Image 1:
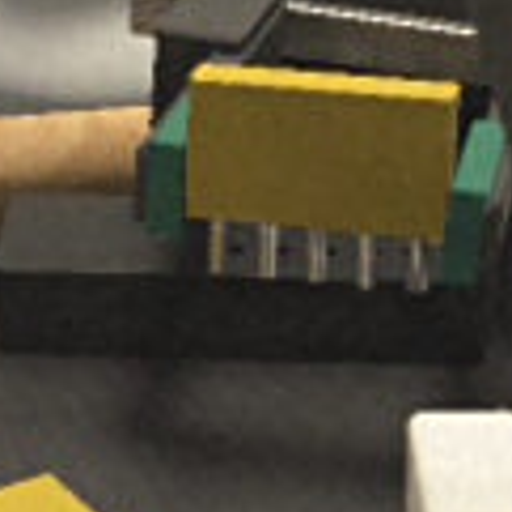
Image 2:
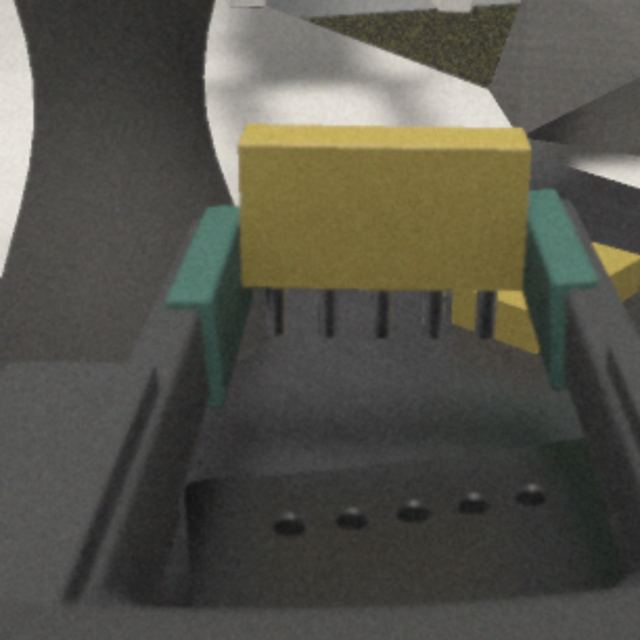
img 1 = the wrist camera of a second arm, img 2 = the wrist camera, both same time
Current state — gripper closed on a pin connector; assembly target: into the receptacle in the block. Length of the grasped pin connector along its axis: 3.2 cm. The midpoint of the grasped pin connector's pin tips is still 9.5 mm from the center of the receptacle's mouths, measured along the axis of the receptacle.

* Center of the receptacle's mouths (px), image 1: [324, 250]
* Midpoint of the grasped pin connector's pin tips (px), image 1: [315, 278]
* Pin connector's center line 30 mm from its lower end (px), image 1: [323, 95]
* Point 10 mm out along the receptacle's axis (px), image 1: [326, 197]
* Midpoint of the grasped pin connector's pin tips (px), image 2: [380, 333]
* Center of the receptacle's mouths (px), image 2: [413, 511]
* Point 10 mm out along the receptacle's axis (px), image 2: [415, 448]
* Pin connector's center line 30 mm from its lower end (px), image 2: [384, 151]
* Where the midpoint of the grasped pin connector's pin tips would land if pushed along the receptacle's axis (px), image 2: [380, 387]
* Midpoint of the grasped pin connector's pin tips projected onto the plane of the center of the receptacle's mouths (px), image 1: [313, 333]
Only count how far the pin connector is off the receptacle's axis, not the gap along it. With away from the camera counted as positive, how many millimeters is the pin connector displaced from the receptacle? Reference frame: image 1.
-34.0 mm
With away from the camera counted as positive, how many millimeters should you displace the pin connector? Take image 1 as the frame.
34.0 mm
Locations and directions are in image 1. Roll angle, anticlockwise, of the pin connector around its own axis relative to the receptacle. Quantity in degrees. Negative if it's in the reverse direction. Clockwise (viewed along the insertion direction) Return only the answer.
-12
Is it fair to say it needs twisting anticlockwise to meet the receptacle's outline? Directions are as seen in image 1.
Yes
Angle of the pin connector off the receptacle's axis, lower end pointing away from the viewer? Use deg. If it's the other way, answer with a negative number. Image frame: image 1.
-3
